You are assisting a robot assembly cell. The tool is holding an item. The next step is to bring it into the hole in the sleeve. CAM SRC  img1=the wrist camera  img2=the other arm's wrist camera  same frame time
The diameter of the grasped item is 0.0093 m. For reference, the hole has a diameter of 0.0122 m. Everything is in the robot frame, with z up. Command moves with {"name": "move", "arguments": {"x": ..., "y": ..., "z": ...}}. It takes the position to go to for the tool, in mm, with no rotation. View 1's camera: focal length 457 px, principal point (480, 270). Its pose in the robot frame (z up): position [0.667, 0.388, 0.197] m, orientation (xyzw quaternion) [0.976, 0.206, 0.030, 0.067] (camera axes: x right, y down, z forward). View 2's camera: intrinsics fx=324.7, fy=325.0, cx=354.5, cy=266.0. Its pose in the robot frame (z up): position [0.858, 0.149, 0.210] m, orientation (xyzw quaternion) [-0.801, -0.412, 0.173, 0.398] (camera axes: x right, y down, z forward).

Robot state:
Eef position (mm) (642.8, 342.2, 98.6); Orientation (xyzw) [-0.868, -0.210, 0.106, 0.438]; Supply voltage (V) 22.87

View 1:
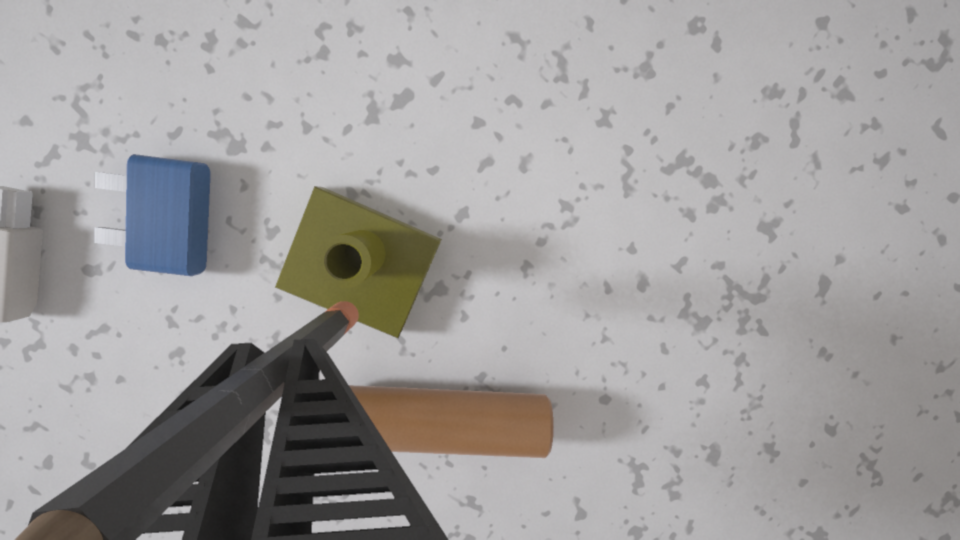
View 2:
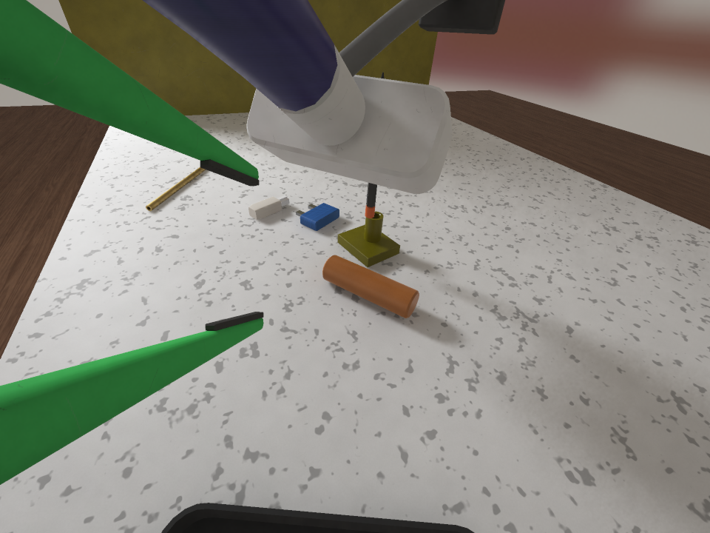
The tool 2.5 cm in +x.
{"name": "move", "arguments": {"x": 667.8, "y": 342.2, "z": 98.6}}
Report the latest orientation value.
[-0.868, -0.210, 0.106, 0.438]
